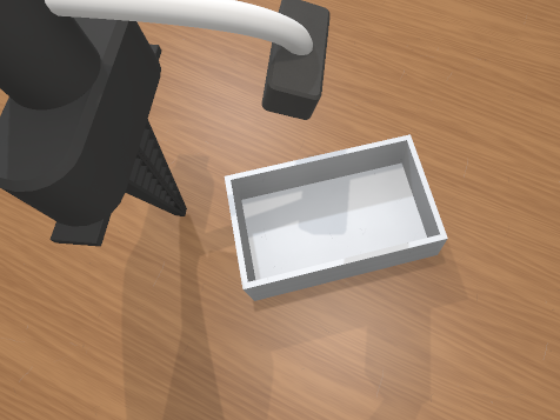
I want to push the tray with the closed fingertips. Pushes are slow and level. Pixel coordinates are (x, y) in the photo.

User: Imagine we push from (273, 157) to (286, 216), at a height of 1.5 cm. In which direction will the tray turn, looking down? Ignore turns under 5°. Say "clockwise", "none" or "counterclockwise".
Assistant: counterclockwise
